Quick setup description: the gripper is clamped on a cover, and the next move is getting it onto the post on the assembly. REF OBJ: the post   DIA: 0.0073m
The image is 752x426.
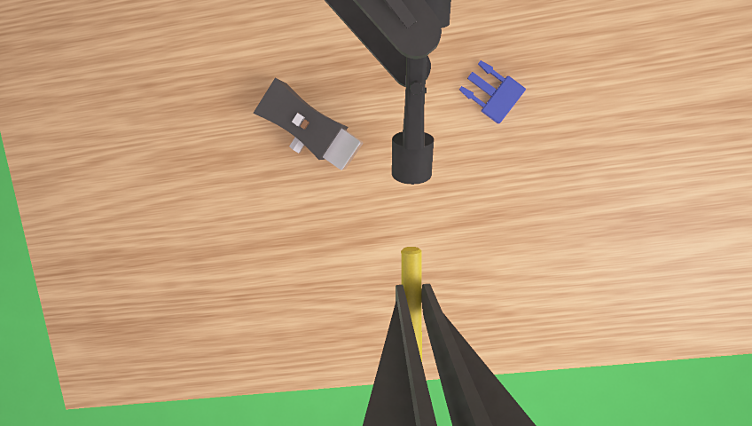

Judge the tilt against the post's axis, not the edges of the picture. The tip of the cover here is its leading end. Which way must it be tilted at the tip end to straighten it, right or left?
right
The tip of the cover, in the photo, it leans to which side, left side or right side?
left
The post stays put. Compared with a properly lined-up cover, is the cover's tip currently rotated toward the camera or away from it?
The tip is rotated 20° away from the camera.
